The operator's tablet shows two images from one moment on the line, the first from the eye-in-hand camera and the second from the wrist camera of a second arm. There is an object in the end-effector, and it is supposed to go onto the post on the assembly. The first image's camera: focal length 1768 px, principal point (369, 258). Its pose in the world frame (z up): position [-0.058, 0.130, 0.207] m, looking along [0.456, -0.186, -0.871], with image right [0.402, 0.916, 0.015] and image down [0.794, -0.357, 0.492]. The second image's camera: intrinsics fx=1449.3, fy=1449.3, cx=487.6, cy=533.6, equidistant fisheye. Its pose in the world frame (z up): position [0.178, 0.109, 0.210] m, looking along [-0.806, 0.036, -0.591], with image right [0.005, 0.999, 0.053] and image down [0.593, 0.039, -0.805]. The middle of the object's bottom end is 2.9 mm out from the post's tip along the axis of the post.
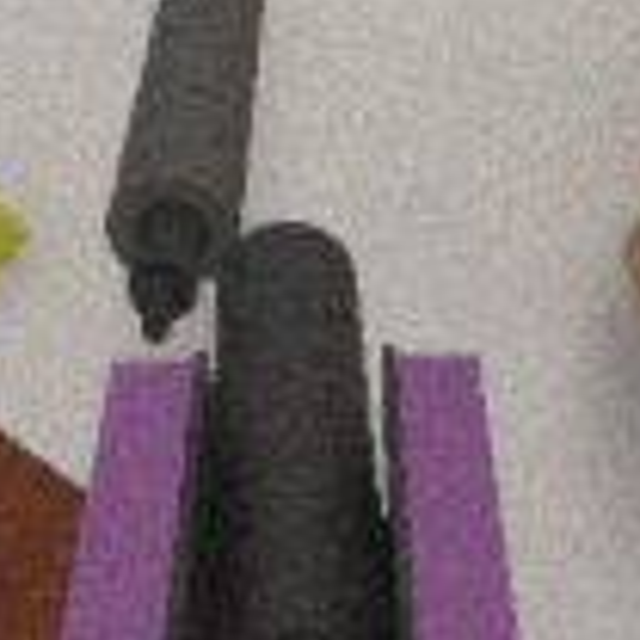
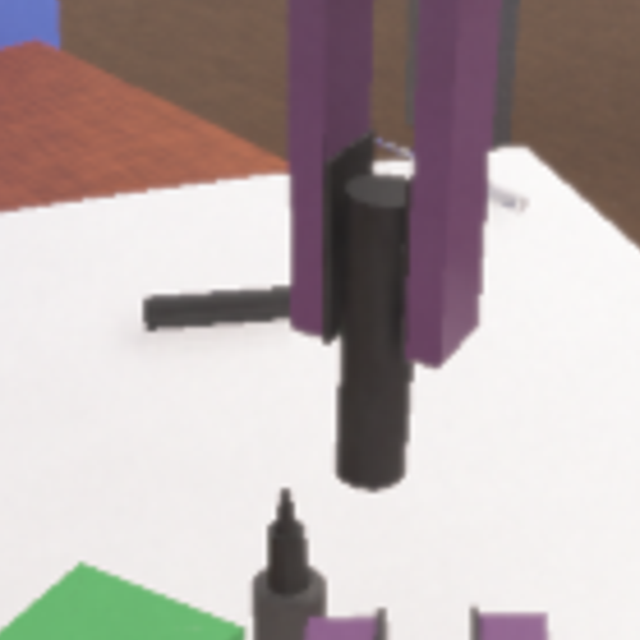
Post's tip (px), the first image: (155, 335)
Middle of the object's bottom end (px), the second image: (370, 471)
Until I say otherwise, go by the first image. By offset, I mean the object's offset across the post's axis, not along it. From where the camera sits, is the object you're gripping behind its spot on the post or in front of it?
In front
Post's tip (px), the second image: (285, 491)
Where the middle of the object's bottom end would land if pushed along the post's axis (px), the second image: (370, 488)
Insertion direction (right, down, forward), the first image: [-0.01, -0.49, 0.87]
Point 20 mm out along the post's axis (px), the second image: (281, 373)
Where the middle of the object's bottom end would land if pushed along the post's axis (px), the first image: (287, 261)
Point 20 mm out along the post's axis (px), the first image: (128, 488)
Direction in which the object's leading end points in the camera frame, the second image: [-0.09, 0.79, 0.61]
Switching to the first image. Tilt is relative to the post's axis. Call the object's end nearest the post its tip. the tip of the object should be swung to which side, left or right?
right
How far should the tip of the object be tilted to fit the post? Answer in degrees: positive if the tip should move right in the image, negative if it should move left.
+3°
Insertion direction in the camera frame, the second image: [-0.05, 0.80, 0.59]
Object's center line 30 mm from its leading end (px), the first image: (296, 529)
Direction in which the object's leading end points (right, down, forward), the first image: [-0.06, -0.49, 0.87]
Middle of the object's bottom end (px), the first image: (286, 280)
